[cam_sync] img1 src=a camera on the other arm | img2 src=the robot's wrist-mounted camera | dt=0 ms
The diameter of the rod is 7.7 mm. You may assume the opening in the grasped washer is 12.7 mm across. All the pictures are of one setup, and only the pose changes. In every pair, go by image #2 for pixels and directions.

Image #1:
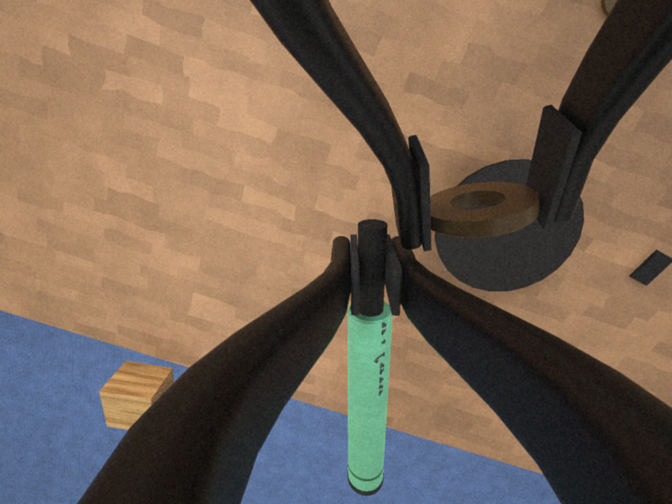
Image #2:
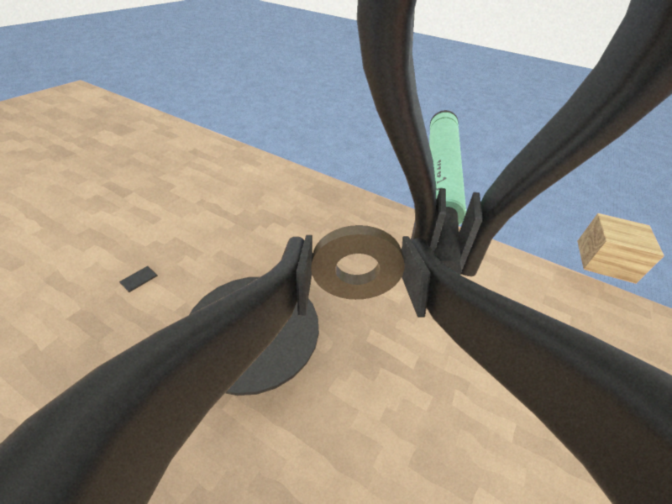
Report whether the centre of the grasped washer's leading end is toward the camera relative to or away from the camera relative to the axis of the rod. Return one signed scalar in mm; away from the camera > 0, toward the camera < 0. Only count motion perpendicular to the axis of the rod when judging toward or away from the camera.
-2.9
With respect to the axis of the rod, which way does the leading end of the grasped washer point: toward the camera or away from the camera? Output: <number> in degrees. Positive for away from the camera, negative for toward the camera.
0
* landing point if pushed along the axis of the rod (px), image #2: (358, 253)

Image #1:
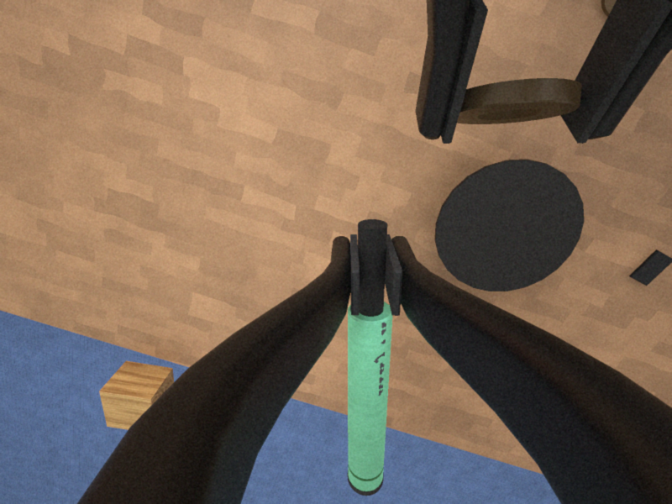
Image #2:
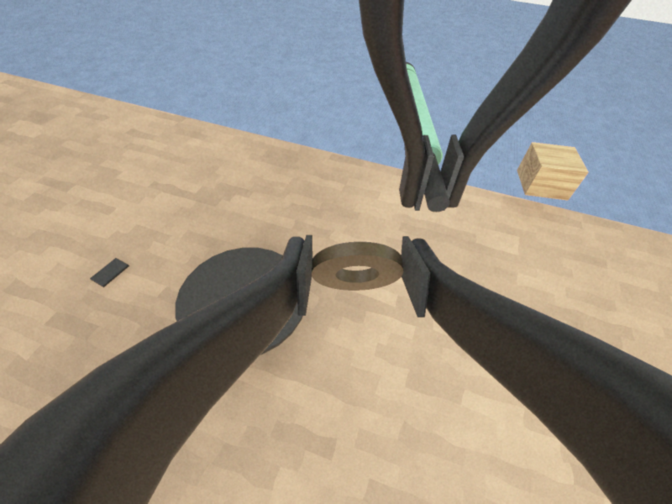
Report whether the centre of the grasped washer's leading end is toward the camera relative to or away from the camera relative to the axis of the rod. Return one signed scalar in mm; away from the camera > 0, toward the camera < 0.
-8.2
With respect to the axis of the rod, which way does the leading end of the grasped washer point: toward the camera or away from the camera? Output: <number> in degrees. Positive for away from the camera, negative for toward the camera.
-13
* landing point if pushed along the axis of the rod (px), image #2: (354, 201)
